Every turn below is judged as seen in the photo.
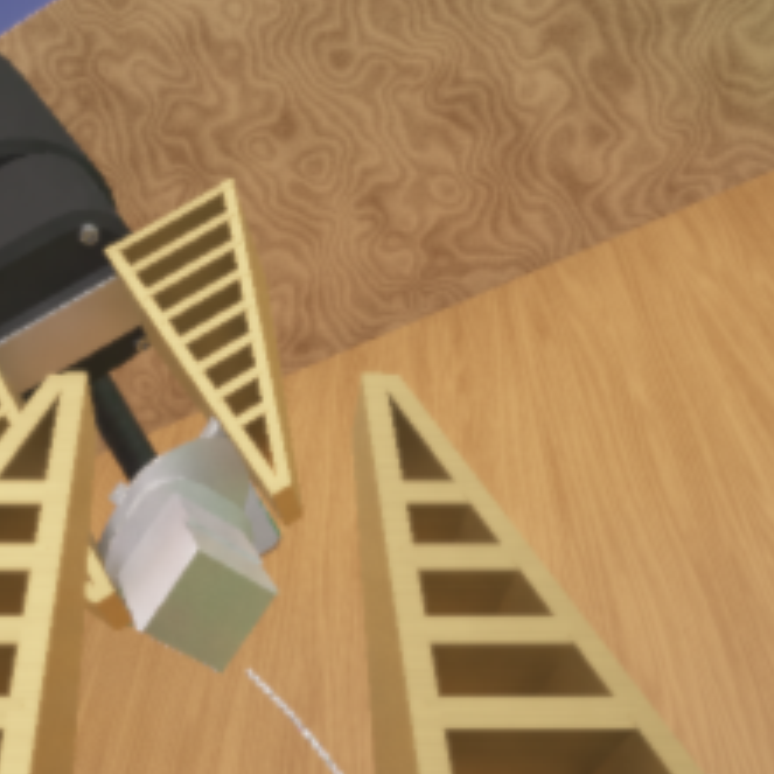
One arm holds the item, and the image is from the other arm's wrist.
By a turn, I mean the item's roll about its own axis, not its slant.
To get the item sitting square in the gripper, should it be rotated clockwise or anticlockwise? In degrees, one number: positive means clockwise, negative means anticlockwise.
+27

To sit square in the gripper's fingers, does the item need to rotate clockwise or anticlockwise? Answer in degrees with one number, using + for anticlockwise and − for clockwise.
-27
